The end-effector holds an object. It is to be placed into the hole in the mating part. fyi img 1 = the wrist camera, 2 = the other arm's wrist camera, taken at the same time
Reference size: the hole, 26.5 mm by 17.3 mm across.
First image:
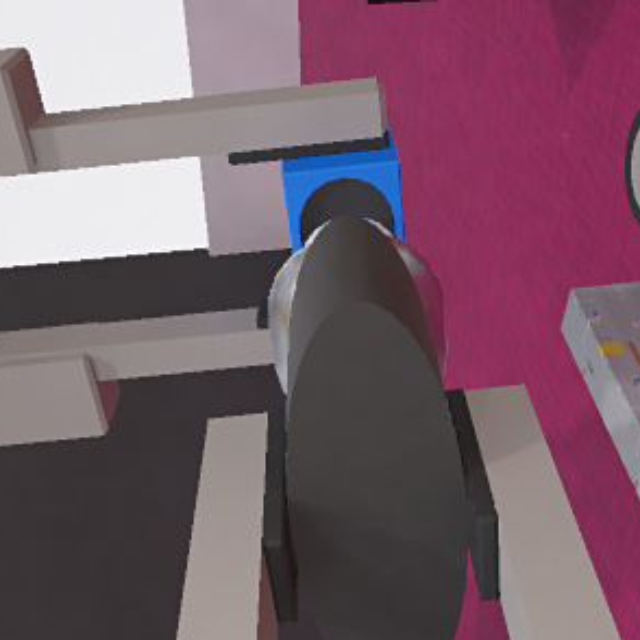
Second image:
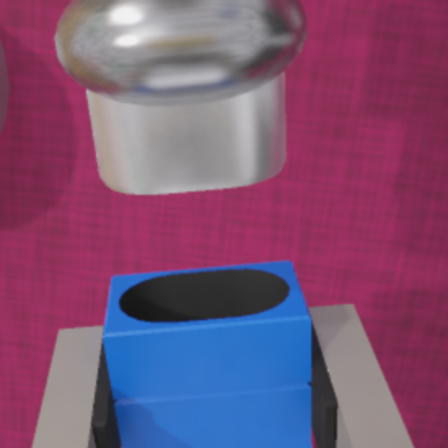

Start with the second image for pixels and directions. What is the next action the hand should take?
It's lined up and straight, so push it straight in.
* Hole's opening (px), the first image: (349, 251)
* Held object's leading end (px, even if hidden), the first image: (354, 291)
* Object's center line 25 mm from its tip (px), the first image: (361, 356)
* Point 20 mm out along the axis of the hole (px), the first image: (354, 293)
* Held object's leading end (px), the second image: (193, 172)
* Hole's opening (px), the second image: (204, 294)
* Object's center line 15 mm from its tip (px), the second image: (183, 56)
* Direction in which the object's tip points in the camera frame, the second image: [0.07, 0.83, 0.56]
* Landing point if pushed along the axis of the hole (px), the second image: (204, 294)
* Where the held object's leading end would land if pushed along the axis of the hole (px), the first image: (349, 251)
